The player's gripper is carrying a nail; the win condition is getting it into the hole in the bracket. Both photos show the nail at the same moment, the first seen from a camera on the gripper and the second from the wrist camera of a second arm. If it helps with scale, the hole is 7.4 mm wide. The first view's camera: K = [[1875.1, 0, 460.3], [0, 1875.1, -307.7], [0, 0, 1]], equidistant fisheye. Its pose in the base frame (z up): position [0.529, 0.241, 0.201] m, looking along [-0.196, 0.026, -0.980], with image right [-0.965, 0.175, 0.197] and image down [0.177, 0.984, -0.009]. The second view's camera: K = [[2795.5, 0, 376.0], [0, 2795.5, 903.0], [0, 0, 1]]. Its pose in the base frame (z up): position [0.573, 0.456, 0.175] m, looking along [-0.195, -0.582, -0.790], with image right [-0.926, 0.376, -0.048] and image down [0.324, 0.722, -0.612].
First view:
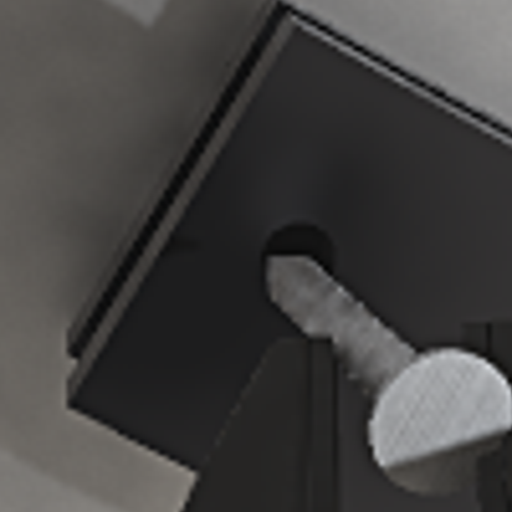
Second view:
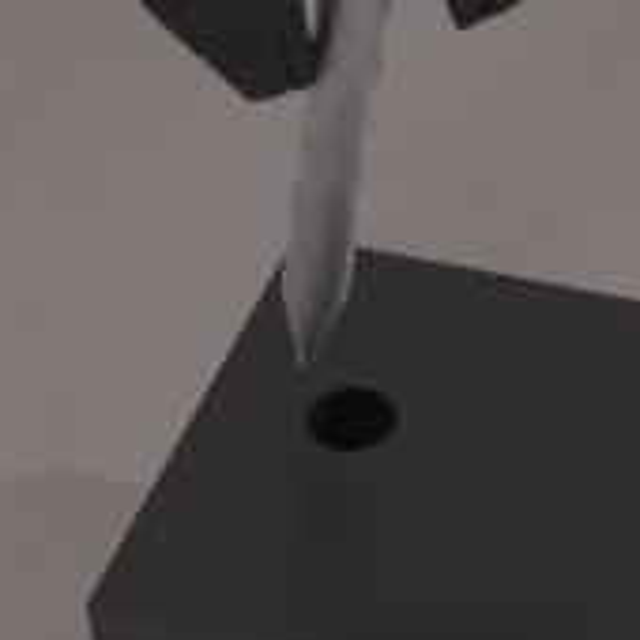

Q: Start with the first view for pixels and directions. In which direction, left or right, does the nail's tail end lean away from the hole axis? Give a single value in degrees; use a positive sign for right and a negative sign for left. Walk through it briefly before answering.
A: Tip at (271, 259)
30 mm back along its center line: (373, 358)
If it were straight, that would be at (309, 365)
The difference has a component of 62.1 px right
At about 12.37 px/mm, that's 62.1 / 12.37 = 5.0 mm
Its tail end leans asin(5.0 / 30) = 10° that way, so its tip points left
Answer: 10
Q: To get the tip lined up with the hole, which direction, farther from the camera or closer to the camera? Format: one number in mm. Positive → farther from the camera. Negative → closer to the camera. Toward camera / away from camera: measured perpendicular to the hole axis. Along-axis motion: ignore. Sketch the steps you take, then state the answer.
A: The first view: tip at (271, 259), hole at (298, 258)
The second view: tip at (304, 368), hole at (350, 419)
Let g be the gap along the axis, d the offset away from the first view's camera, and s the offset to the right in the first view
s ≈ -2.5 mm
In the first view it looks -0.8 mm out along the axis: 0.31 g + 0.95 d + 0.02 s = -0.8
In the second view it looks 4.1 mm out along the axis: 0.74 g - 0.6 d + 0.31 s = 4.1
Solving: g = 4.7 mm, d = -2.3 mm
Answer: 2.3
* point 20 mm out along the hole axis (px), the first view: (325, 322)
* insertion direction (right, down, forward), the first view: [-0.20, 0.01, 0.98]
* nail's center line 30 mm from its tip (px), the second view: (348, 34)
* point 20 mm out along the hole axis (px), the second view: (335, 216)
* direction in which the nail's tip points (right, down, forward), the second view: [-0.12, 0.64, 0.76]
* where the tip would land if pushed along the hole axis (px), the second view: (308, 414)
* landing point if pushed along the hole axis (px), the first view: (267, 246)
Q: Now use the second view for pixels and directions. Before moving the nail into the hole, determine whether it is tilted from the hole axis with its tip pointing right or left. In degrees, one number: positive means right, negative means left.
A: -10
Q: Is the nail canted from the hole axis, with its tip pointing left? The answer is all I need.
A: yes
